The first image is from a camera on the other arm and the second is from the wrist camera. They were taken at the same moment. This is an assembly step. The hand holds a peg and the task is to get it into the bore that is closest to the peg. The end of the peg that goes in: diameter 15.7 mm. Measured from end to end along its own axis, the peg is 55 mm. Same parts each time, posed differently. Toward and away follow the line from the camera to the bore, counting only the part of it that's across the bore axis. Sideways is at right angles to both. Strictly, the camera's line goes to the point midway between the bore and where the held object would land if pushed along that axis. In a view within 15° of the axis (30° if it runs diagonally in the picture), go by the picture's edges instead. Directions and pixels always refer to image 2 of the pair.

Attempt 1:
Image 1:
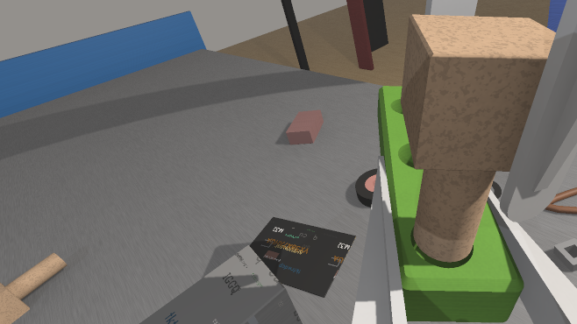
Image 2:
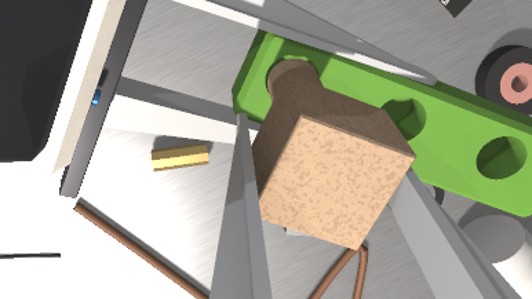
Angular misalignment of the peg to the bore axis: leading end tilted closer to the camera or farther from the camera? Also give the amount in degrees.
0 degrees
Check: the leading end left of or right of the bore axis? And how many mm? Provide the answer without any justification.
0.0 mm
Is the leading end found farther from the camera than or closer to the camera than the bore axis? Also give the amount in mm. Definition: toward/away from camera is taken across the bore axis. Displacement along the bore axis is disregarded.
0.0 mm
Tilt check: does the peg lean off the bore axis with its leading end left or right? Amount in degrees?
0 degrees
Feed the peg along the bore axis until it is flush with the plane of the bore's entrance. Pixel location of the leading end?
(292, 79)
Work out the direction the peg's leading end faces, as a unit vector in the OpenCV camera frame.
[0.00, -0.37, 0.93]

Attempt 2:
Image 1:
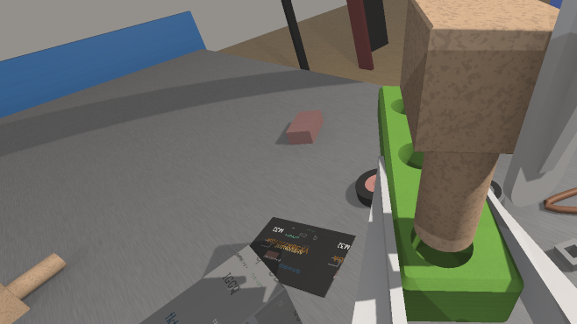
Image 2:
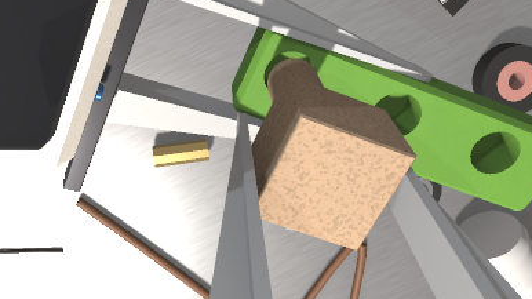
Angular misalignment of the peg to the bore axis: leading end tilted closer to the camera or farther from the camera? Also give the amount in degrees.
0 degrees
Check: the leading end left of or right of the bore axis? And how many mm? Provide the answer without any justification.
0.1 mm right
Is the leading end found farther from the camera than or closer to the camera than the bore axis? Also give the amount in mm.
0.4 mm closer
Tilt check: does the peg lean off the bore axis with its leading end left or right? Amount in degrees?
0 degrees
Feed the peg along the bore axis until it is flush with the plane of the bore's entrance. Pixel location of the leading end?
(290, 74)
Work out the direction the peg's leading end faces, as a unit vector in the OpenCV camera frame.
[0.00, -0.37, 0.93]

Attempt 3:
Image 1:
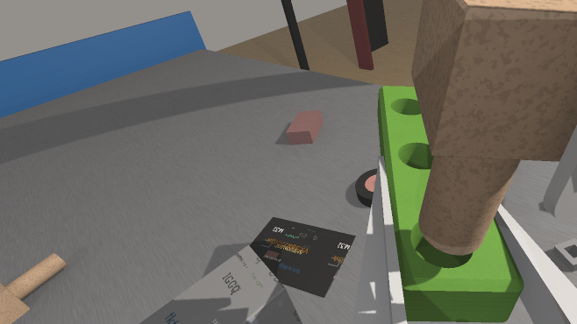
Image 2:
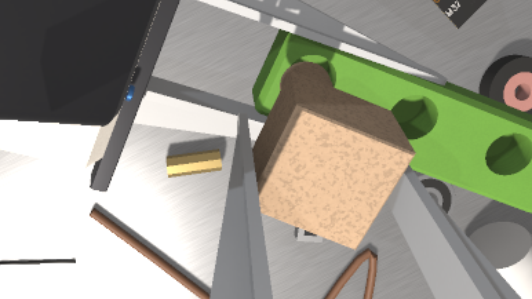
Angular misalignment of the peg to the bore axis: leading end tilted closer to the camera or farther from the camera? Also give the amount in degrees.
2 degrees farther
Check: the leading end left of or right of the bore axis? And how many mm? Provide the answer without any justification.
2.6 mm left
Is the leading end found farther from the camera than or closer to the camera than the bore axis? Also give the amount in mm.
3.6 mm closer
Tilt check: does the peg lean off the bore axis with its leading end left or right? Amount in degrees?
4 degrees right
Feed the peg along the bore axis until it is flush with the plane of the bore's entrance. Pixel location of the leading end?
(299, 73)
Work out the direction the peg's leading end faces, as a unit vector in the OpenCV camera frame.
[0.08, -0.33, 0.94]

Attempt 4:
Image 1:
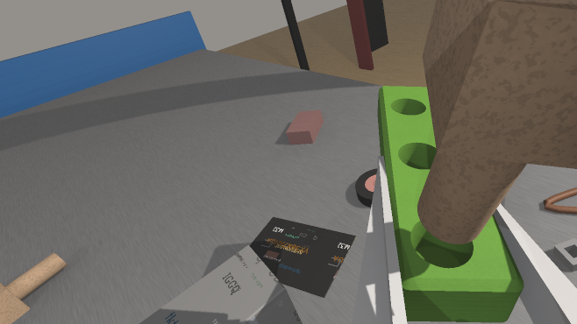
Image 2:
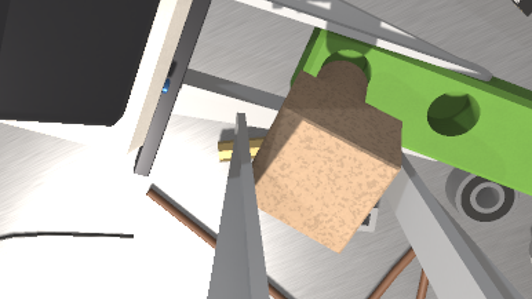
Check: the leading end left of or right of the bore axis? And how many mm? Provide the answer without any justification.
2.2 mm left
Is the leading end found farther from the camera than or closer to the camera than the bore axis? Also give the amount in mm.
3.0 mm closer
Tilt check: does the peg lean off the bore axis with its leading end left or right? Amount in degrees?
11 degrees right
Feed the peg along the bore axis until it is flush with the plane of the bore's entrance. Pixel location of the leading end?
(337, 67)
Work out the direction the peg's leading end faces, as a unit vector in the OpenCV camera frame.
[0.33, -0.35, 0.87]

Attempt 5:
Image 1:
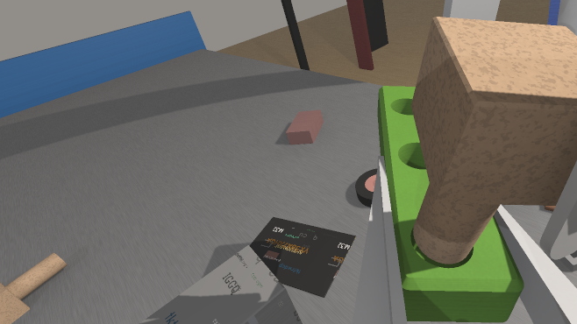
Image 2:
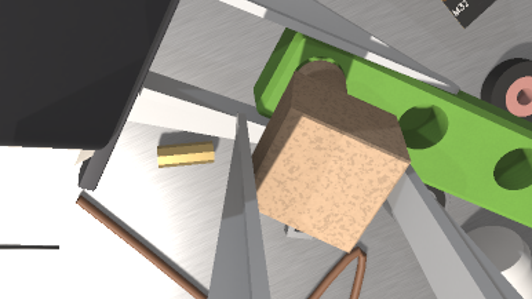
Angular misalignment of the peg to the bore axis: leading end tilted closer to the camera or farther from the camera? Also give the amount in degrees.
6 degrees farther
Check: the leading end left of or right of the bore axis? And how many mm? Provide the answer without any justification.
0.3 mm right
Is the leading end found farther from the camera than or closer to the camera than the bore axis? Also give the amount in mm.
0.2 mm farther
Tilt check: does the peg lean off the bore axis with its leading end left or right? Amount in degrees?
9 degrees right
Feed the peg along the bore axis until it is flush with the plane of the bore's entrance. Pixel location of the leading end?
(318, 81)
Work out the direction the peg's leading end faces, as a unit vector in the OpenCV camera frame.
[0.18, -0.35, 0.92]
